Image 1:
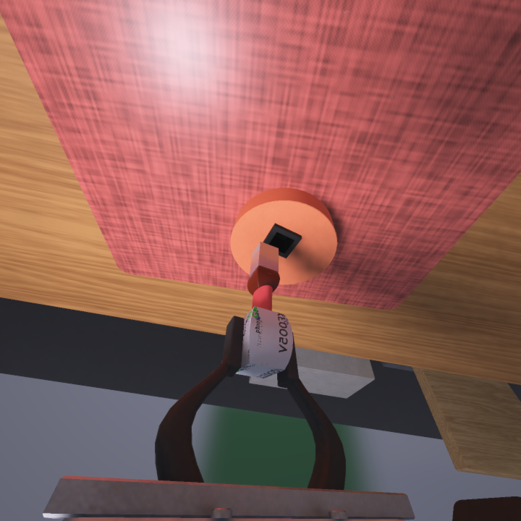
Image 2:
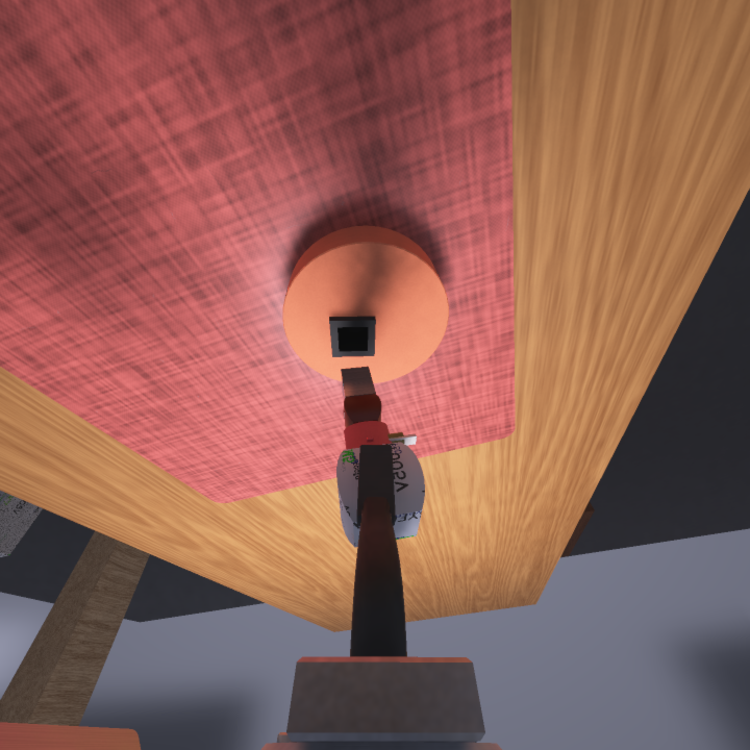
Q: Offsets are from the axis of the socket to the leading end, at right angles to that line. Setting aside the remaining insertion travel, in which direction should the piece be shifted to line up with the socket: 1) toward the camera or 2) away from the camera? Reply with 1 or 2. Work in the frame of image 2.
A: 1
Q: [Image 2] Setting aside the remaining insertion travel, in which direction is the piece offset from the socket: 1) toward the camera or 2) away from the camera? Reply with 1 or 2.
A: 2
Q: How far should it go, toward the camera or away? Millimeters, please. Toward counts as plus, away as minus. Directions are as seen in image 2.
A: +11.8 mm
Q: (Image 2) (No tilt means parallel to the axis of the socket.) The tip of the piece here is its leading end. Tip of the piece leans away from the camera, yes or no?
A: Yes
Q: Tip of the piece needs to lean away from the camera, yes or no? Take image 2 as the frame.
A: No
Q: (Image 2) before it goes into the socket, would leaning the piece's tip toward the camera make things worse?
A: no
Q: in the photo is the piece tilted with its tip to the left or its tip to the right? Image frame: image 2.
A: left
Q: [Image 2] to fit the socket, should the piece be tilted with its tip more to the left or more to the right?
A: right
